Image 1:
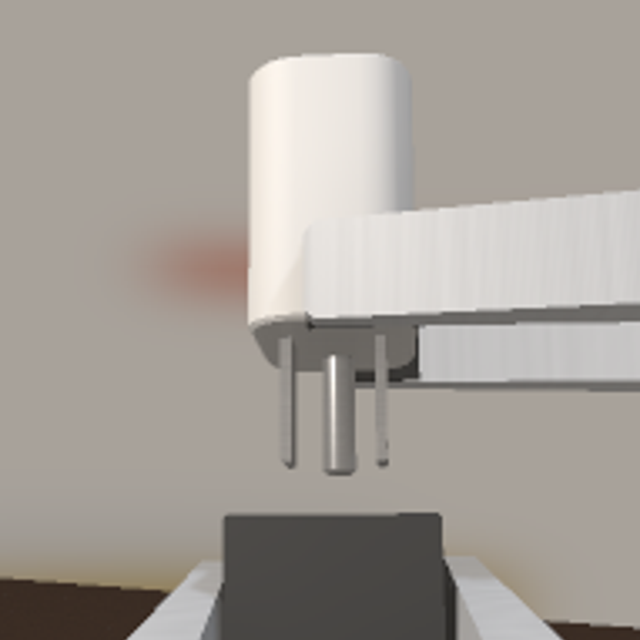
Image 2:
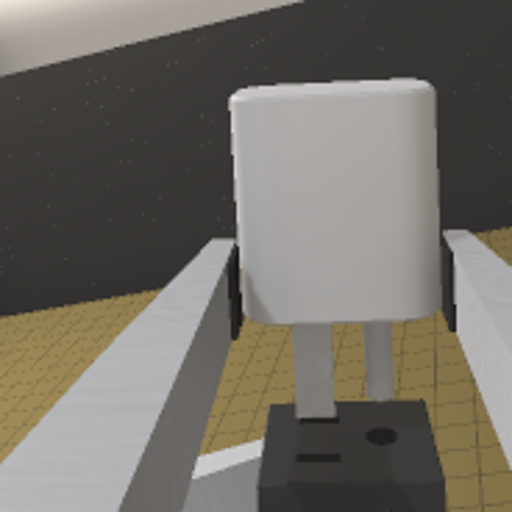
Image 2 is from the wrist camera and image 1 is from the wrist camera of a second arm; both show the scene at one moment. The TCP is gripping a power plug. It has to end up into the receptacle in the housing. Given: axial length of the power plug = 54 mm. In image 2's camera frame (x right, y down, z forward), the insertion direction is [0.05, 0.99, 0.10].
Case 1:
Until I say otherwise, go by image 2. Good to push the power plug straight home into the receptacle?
Yes. It's lined up and straight, so slide it straight in.
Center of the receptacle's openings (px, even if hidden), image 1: (338, 521)
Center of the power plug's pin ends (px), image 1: (337, 469)
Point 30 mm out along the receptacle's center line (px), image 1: (335, 312)
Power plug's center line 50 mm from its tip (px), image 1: (334, 136)
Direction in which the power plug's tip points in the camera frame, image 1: [0.00, 0.98, -0.18]
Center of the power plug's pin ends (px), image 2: (346, 398)
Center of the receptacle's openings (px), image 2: (348, 437)
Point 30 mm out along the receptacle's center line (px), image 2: (340, 269)
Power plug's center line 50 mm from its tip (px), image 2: (332, 111)
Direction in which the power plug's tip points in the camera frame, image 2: [0.05, 0.99, 0.10]
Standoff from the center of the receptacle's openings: 7.1 mm
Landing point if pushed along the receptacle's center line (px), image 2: (348, 437)
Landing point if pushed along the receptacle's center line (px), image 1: (338, 521)
